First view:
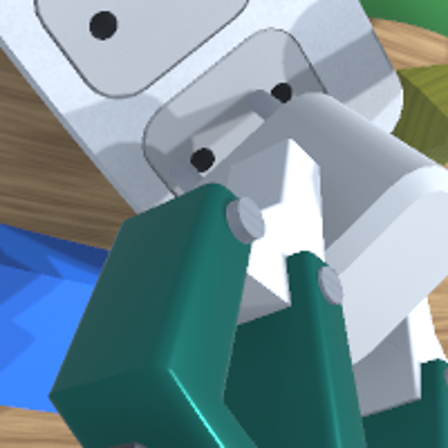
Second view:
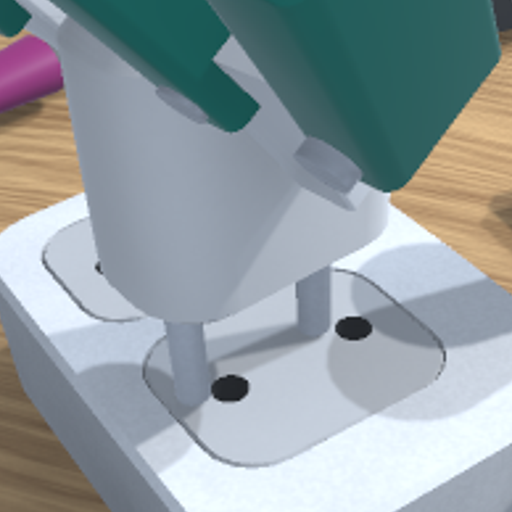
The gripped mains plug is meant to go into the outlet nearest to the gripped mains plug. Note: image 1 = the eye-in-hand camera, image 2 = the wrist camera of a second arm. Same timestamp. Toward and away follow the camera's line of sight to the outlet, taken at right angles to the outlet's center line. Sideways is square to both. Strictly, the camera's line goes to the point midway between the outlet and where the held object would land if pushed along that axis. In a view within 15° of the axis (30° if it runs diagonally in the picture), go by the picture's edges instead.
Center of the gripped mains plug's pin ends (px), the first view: [219, 134]
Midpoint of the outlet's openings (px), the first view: [242, 127]
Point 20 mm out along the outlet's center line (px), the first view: [297, 171]
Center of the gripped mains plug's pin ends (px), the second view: [255, 360]
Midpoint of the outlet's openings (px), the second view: [293, 357]
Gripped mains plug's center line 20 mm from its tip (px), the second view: [246, 235]
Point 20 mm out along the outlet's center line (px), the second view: [287, 229]
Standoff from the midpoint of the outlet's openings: 0.3 mm
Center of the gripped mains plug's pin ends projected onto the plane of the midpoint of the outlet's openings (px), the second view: [255, 361]
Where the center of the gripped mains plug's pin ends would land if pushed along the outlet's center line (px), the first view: [218, 134]
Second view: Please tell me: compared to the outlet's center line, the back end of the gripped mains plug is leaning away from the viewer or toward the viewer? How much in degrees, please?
1° toward
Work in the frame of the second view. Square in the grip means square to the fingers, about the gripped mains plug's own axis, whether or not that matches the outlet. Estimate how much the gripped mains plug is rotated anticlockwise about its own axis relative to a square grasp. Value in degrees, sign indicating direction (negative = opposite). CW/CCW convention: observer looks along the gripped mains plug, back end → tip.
-5
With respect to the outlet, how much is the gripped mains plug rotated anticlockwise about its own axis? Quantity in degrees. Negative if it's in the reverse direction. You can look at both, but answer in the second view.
4
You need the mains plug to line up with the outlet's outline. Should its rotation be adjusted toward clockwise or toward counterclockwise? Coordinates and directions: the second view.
It should be adjusted toward clockwise.
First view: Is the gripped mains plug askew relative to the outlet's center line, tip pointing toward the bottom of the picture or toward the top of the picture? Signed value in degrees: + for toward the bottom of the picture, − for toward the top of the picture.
-1
